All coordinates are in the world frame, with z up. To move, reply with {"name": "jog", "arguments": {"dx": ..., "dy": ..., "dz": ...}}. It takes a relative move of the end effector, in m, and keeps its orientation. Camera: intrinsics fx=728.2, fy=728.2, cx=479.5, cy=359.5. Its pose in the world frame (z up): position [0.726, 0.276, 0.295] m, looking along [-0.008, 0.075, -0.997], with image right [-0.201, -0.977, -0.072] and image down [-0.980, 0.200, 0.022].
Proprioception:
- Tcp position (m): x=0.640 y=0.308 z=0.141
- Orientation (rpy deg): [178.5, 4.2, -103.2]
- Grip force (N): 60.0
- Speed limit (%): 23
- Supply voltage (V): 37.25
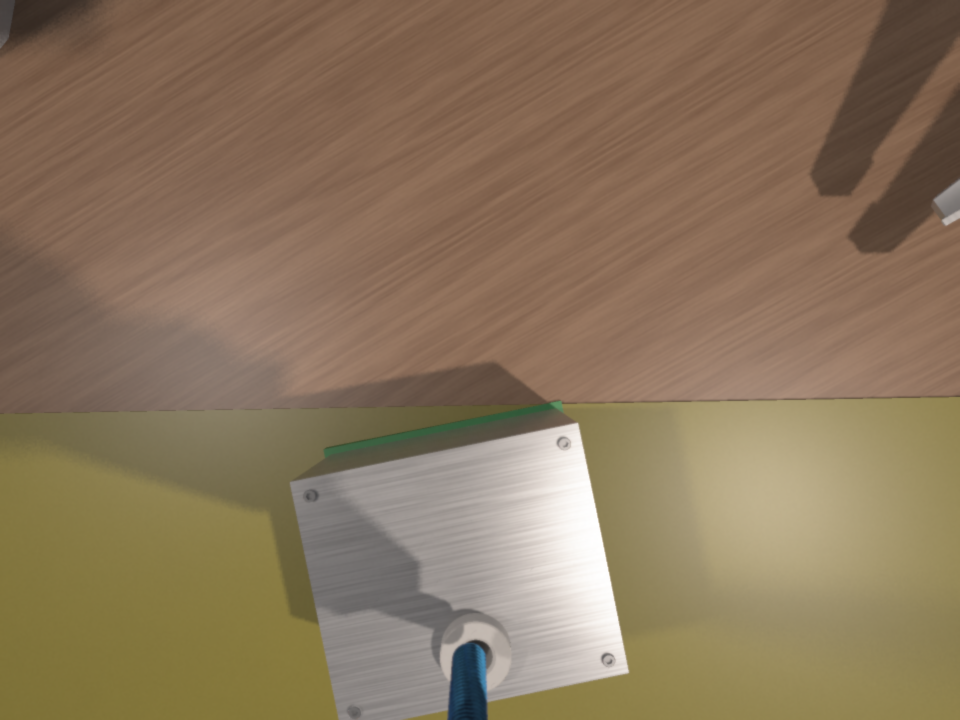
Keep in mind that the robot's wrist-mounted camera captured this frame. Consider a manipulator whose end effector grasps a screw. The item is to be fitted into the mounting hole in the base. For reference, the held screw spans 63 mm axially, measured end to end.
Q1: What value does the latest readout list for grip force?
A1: 60.0 N

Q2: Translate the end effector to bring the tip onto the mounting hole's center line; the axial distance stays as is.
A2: {"name": "jog", "arguments": {"dx": -0.006, "dy": -0.001, "dz": 0.000}}
